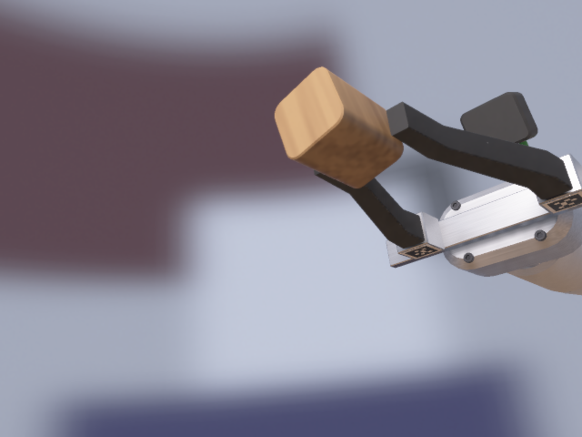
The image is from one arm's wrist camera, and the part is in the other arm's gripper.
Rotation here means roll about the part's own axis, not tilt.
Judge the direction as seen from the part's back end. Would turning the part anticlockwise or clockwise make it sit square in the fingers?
anticlockwise
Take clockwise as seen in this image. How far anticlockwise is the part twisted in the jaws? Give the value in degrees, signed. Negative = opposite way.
13
